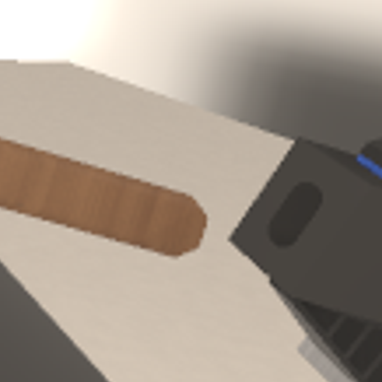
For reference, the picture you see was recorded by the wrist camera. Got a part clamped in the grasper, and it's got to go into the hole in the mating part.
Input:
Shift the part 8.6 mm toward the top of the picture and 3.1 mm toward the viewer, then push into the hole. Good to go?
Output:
No. Roll the part 21° clockwise, as seen from its tail end. Then make that move, and guide it straight in.
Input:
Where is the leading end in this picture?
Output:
[197, 230]
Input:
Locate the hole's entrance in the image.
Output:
[294, 214]
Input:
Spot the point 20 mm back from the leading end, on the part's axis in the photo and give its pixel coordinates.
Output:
[110, 205]
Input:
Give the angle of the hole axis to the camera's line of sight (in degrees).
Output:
44
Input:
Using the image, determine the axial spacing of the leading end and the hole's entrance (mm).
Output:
16.8
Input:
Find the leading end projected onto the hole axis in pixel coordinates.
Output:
[222, 192]
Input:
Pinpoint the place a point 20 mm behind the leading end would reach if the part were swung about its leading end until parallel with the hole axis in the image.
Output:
[110, 205]
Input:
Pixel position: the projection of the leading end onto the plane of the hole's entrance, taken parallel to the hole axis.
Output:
[268, 251]
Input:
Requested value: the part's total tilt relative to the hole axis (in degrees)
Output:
0
